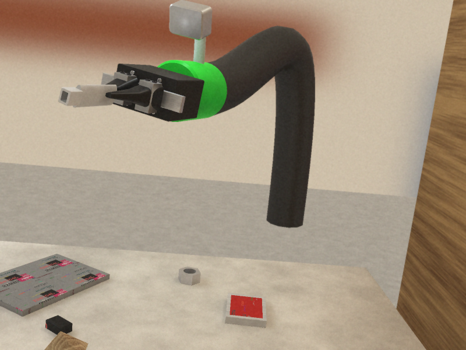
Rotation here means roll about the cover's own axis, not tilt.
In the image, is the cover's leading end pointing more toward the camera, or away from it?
toward
